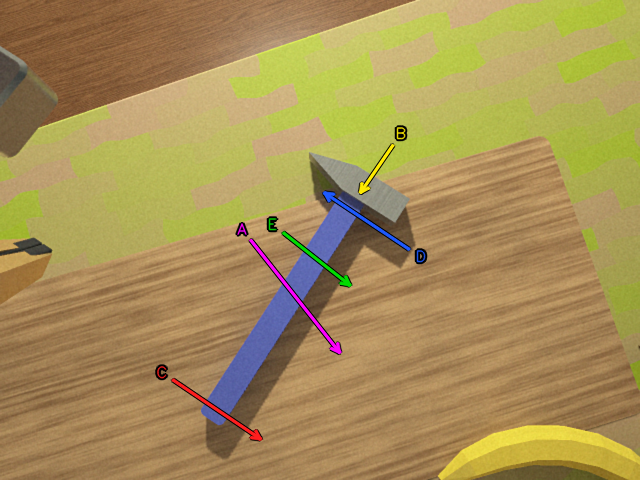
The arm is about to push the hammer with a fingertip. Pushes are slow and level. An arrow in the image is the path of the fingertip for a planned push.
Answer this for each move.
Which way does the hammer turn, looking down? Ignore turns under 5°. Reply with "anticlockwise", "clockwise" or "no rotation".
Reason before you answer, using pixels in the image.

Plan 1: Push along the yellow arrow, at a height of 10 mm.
Center of mass: (353, 205)
Path: (392, 145) to (360, 192)
Looking along the push, its line passes 1 mm right of the center of mass.
That leaves almost no lever to turn it.
Answer: no rotation
